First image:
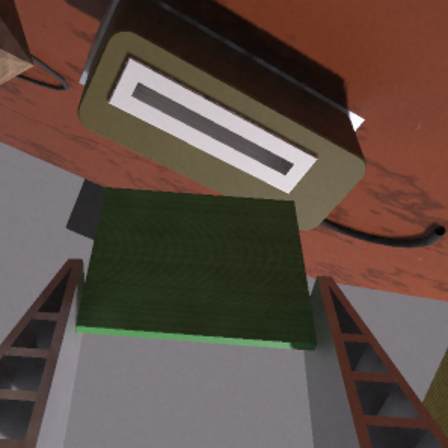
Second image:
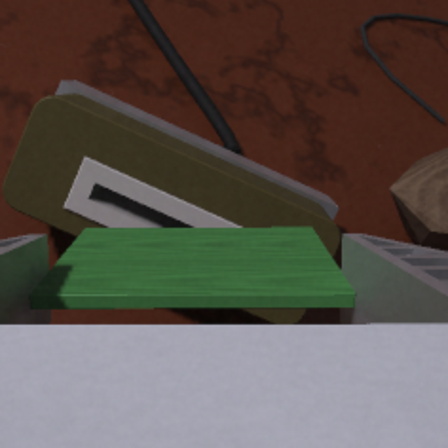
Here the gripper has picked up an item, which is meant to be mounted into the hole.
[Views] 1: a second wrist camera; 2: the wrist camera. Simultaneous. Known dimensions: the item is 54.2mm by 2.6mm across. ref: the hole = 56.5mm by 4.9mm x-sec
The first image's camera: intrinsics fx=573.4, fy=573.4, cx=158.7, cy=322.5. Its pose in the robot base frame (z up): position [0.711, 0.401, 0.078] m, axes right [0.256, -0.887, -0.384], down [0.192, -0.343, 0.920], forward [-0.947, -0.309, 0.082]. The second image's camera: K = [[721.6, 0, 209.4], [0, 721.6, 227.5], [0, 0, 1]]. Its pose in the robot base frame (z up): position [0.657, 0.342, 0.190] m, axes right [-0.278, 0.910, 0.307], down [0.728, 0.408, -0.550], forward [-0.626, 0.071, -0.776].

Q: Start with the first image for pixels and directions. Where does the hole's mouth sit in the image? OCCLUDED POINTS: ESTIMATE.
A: (216, 131)
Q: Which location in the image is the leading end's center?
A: (199, 197)
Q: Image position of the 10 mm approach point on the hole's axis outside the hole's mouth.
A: (216, 148)
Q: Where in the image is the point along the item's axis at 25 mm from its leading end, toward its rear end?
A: (197, 254)
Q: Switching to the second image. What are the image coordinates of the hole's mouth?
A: (185, 232)
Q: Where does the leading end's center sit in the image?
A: (198, 232)
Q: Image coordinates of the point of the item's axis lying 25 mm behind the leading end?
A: (196, 258)
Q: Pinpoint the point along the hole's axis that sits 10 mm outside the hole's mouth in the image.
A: (183, 240)
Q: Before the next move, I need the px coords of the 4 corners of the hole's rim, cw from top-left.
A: (95, 182), (281, 265), (273, 281), (88, 198)
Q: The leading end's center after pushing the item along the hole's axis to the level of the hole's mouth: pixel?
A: (201, 211)
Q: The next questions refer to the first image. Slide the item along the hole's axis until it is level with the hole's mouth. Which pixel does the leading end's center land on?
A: (199, 147)
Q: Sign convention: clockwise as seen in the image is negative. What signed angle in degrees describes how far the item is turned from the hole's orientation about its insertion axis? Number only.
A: 25
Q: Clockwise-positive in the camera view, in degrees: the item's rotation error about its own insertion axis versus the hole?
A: -25°
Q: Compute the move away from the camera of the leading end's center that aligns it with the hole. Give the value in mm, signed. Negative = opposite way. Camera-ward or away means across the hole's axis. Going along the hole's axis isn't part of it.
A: -5.3
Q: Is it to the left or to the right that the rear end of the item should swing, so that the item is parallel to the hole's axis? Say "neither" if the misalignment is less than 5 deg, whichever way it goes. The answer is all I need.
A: neither
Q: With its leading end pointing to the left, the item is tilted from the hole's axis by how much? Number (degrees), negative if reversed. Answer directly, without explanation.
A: -1
